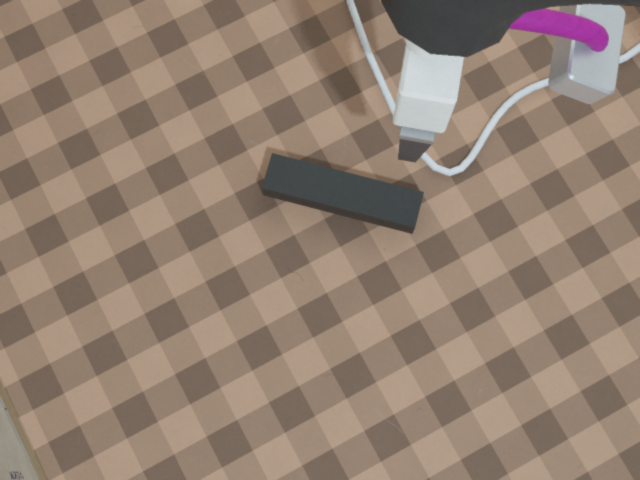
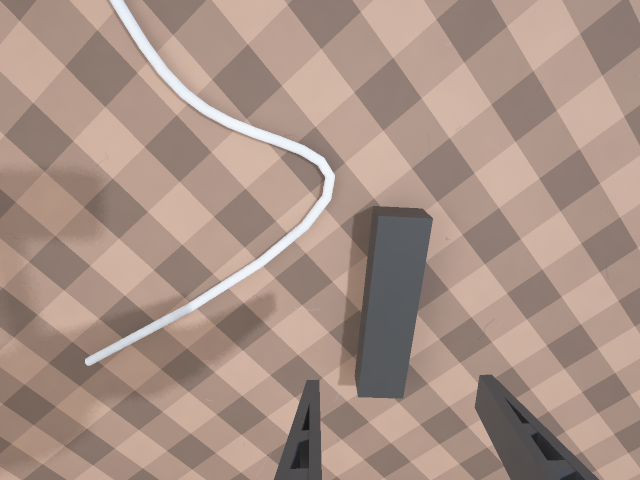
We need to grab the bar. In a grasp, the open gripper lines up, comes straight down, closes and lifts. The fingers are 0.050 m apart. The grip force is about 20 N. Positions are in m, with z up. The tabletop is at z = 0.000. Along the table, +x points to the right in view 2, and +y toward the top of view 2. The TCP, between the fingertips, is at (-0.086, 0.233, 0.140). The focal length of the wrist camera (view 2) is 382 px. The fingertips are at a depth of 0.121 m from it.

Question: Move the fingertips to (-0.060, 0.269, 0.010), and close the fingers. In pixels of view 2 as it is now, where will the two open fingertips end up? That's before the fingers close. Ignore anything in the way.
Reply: (357, 191) and (439, 189)

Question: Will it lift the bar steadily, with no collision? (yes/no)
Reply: no

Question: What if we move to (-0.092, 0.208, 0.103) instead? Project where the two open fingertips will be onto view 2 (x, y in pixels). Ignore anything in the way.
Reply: (304, 379) and (420, 376)

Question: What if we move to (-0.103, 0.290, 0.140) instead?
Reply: (255, 223) and (444, 218)

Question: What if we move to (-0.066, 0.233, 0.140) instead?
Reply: (380, 395) and (536, 390)

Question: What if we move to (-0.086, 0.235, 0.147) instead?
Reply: (317, 405) and (484, 400)

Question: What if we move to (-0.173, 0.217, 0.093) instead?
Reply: (120, 349) and (233, 345)

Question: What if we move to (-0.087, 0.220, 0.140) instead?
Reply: (315, 428) and (466, 423)

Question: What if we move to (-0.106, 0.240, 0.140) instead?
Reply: (254, 379) and (416, 374)
